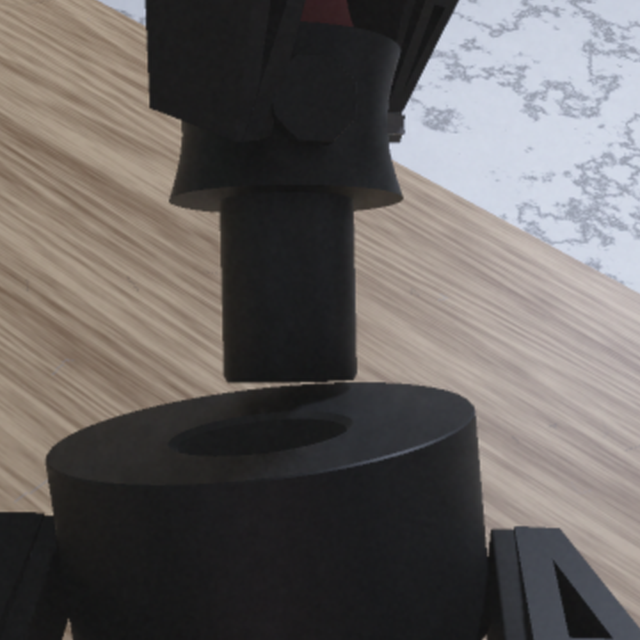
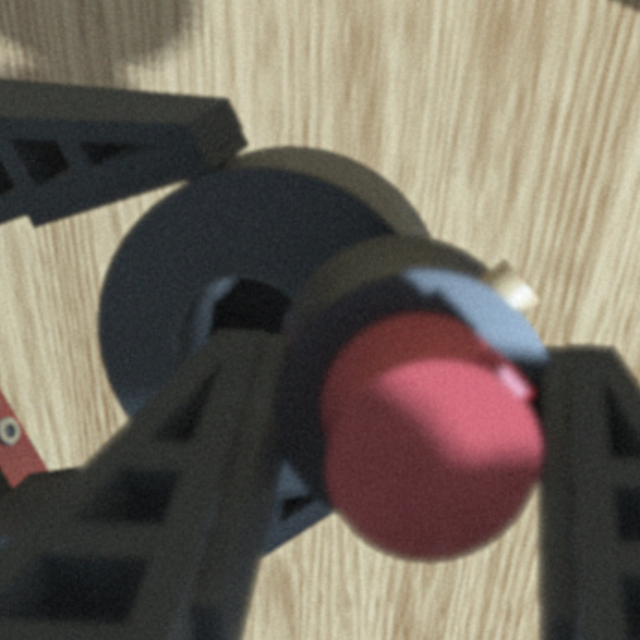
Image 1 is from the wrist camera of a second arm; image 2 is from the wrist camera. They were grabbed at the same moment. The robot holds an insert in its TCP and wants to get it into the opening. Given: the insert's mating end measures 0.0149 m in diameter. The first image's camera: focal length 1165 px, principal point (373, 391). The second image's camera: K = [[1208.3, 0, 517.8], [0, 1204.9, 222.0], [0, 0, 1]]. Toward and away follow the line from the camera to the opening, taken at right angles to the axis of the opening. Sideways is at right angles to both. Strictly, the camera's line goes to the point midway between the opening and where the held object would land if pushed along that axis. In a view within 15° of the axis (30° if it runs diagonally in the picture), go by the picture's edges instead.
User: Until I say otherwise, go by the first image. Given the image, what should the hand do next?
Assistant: Swing the insert's back end 5 degrees left and 8 degrees to the near side, pivoting on its tip. Shift the insert 3.6 mm left and 18.6 mm to the near side. Then push it straight in.

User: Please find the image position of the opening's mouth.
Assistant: (261, 432)

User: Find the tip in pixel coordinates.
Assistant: (290, 381)

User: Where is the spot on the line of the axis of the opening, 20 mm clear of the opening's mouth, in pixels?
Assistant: (236, 223)

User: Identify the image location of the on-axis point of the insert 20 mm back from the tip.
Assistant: (286, 201)

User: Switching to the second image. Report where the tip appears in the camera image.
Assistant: (388, 304)

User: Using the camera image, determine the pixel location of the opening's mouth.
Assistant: (243, 343)

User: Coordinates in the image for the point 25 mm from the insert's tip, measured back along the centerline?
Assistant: (406, 368)

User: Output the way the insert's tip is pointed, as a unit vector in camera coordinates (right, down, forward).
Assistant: [-0.18, -0.19, 0.96]

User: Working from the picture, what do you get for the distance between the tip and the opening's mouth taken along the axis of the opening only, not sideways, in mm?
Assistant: 1.4

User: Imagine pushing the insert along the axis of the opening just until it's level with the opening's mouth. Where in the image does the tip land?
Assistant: (389, 302)

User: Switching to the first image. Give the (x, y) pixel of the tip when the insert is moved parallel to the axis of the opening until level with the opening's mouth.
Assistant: (292, 393)
